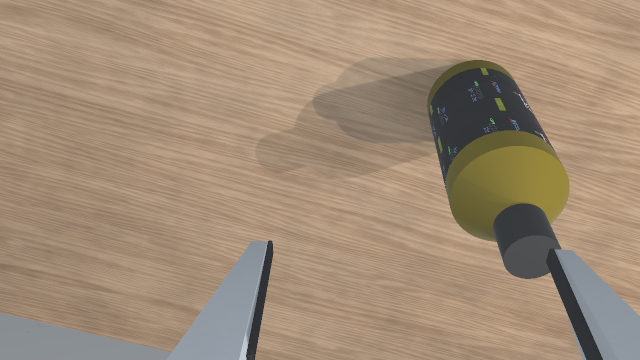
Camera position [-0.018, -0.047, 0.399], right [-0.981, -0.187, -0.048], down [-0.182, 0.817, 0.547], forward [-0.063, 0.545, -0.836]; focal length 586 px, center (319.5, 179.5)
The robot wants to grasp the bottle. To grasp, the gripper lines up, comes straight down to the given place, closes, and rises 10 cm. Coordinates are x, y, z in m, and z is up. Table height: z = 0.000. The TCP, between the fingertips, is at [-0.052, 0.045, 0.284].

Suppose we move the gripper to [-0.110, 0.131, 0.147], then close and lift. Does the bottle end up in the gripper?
No

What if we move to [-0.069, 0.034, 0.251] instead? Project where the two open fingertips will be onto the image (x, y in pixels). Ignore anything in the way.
[347, 159] and [586, 164]

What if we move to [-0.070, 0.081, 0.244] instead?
[320, 262] and [521, 268]

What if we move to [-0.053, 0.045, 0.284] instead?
[277, 247] and [551, 255]
